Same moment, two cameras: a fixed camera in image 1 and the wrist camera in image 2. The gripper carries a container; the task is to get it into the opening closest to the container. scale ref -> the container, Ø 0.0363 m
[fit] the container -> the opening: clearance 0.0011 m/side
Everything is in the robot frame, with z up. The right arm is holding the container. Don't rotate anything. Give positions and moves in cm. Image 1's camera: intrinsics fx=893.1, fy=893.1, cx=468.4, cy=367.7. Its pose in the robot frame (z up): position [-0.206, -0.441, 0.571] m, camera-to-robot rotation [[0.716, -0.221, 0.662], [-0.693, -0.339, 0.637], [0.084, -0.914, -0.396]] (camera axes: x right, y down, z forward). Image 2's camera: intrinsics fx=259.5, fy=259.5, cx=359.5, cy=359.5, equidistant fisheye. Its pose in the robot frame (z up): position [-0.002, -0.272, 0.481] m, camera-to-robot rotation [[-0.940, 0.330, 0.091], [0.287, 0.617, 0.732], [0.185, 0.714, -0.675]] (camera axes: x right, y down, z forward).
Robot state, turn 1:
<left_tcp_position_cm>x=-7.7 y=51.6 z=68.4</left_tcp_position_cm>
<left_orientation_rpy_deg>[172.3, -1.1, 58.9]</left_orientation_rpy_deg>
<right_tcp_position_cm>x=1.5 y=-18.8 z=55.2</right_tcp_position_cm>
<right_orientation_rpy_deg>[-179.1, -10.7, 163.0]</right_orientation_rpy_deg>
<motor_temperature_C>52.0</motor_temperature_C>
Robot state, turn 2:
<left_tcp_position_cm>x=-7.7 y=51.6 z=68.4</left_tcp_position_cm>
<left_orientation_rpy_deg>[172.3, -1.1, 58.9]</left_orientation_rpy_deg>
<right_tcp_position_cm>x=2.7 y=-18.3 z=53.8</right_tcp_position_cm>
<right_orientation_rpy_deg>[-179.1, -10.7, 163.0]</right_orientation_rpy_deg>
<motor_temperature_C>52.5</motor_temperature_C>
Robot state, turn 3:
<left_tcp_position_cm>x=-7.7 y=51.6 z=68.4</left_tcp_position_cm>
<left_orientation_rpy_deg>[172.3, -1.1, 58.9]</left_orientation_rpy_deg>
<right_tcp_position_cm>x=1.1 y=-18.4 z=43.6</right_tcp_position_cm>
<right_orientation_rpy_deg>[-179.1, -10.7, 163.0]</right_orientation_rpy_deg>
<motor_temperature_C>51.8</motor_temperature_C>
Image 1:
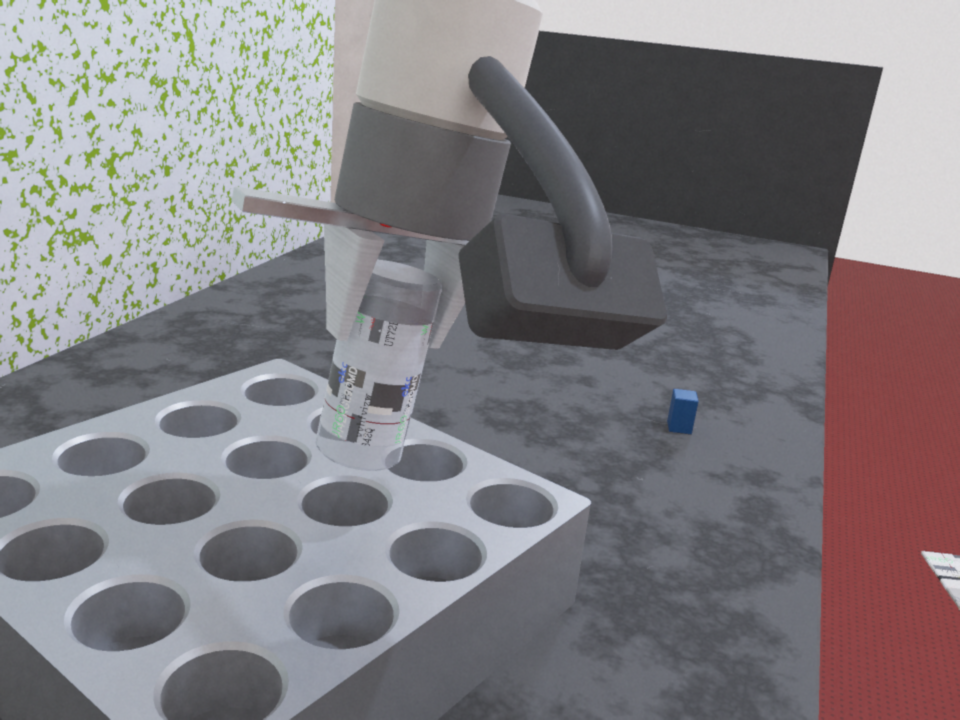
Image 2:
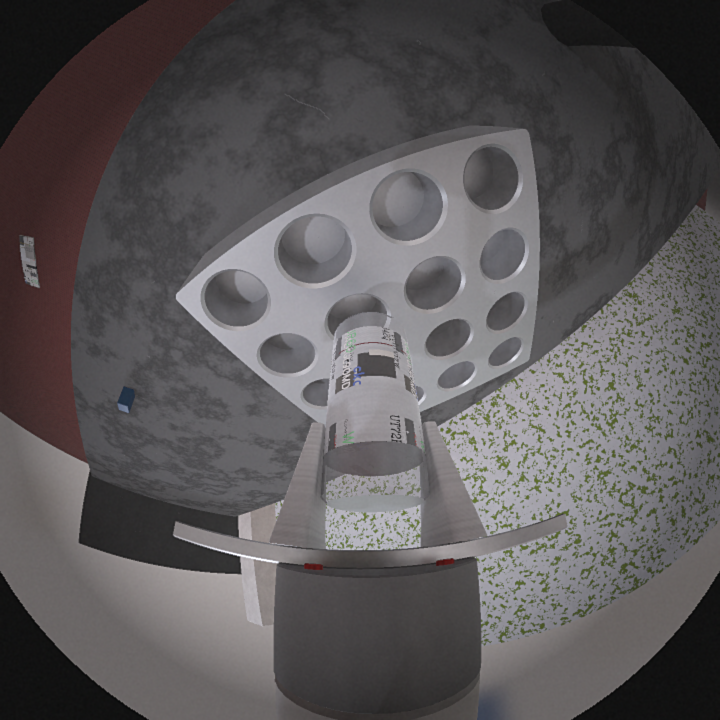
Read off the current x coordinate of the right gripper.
1.1
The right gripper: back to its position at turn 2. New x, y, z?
x=2.7 y=-18.3 z=53.8
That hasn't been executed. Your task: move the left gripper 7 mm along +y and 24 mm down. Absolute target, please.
x=-7.7 y=52.3 z=66.0
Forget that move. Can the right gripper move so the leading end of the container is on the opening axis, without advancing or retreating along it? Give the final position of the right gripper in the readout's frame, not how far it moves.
x=1.5 y=-17.1 z=43.6
